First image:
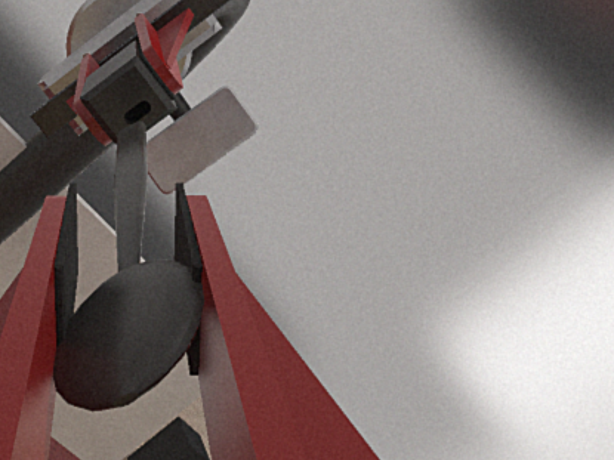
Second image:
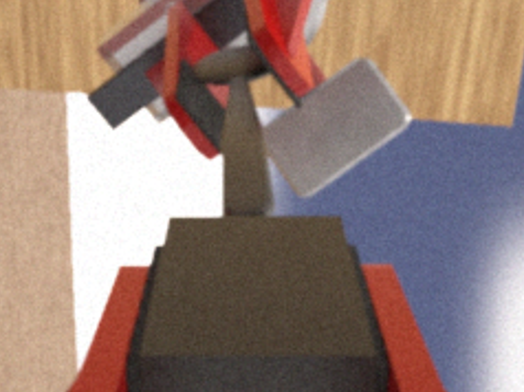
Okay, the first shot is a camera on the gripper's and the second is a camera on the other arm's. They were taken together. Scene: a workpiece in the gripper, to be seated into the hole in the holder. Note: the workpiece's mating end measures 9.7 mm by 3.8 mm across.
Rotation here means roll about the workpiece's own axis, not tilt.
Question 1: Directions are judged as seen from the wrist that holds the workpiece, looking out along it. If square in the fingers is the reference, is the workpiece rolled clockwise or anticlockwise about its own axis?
Anticlockwise
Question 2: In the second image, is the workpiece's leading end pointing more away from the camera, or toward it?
Toward
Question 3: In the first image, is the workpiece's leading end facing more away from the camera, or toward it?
Away
